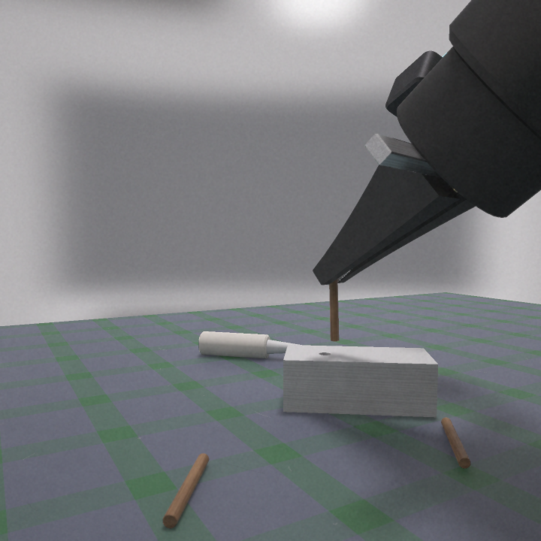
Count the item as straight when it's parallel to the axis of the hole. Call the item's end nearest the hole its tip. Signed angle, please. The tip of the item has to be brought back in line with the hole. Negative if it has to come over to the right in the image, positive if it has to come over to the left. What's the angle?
2°
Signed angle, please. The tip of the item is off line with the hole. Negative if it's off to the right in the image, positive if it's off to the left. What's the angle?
-2°
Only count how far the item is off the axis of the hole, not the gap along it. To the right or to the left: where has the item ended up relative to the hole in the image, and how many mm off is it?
To the right, 4.8 mm
